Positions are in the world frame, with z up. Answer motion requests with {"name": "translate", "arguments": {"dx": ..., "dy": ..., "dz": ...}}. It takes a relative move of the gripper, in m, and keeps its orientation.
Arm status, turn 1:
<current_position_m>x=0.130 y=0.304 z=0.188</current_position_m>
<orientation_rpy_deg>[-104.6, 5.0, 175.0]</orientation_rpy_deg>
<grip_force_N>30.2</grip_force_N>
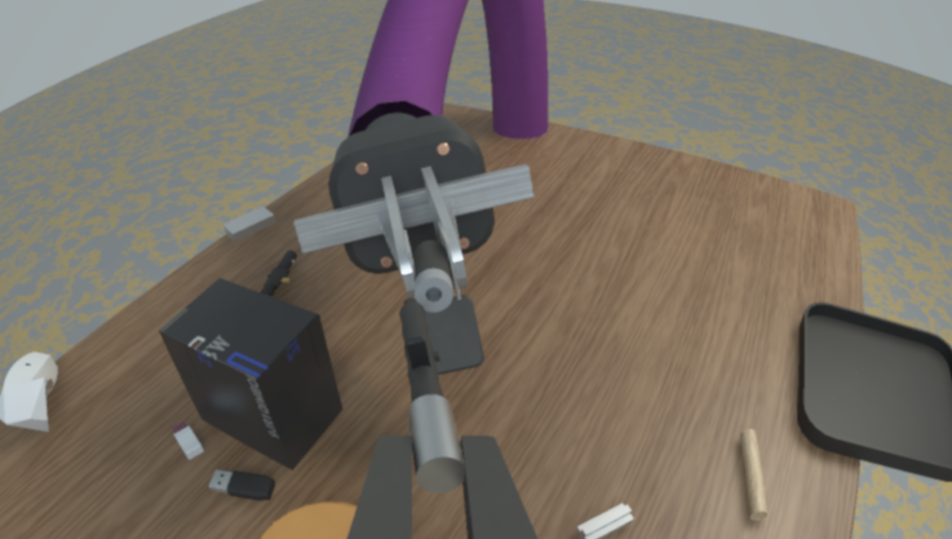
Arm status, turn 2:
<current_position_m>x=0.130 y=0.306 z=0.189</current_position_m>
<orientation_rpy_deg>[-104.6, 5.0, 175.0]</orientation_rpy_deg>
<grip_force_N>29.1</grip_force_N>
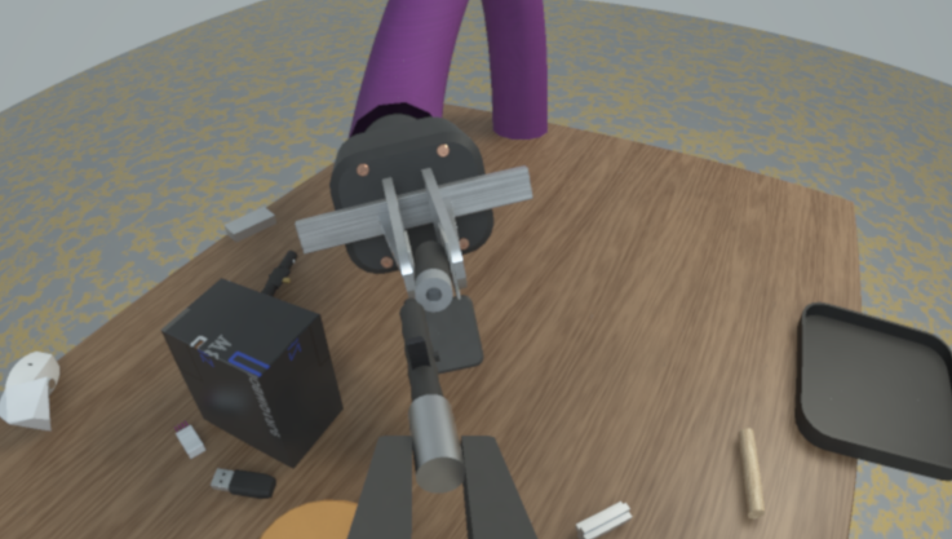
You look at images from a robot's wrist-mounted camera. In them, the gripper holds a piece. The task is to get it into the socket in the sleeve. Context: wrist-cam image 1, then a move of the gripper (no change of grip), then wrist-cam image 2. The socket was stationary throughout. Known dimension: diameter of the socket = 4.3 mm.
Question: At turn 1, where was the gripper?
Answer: x=0.130 y=0.304 z=0.188
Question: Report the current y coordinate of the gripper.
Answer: 0.306 m
